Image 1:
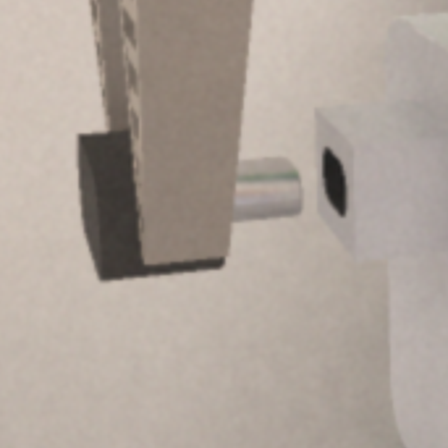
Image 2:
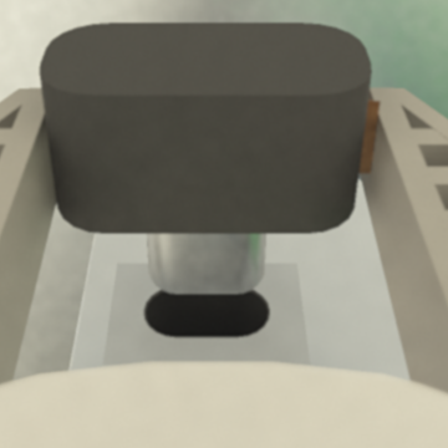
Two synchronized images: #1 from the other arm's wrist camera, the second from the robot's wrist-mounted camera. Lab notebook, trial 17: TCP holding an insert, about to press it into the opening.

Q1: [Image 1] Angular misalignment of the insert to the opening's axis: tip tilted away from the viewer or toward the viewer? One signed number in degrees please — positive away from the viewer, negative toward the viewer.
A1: 0
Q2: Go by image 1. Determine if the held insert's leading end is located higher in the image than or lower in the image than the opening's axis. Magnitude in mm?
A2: 0.0 mm
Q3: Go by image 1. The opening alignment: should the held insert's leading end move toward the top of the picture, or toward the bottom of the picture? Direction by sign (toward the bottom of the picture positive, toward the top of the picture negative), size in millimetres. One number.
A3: 0.0
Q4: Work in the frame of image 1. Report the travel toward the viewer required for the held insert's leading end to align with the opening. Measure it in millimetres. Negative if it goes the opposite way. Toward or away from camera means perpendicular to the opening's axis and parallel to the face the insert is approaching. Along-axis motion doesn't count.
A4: 0.0
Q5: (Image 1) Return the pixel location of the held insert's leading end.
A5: (293, 185)
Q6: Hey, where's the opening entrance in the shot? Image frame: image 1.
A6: (334, 181)
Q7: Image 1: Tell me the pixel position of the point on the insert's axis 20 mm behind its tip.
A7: (181, 196)
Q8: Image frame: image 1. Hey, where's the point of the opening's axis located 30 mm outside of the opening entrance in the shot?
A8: (167, 197)
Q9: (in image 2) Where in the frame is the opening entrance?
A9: (206, 310)
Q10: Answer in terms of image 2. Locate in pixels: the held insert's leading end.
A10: (206, 273)
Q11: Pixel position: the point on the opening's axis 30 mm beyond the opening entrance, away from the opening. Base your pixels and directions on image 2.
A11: (206, 147)
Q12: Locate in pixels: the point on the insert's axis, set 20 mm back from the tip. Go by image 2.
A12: (206, 162)
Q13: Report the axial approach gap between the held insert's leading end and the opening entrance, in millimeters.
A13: 7.6
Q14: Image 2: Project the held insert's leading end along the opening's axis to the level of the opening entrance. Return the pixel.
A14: (206, 310)
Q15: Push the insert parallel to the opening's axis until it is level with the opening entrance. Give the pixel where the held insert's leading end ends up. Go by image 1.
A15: (334, 181)
